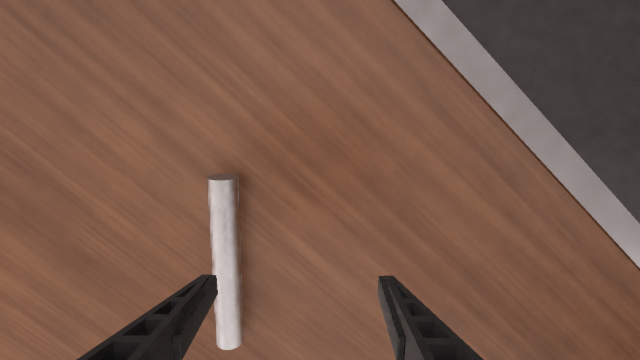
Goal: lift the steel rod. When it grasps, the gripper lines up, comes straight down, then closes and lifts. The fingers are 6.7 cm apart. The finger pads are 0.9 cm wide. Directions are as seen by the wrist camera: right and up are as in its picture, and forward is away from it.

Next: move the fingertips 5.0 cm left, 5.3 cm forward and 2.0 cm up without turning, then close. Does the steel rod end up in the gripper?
Yes

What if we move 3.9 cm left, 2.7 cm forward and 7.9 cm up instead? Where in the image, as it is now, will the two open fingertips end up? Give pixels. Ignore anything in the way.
(155, 110) and (289, 110)

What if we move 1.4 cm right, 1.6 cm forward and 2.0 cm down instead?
(259, 314) and (401, 315)

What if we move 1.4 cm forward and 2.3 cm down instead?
(227, 324) and (372, 325)
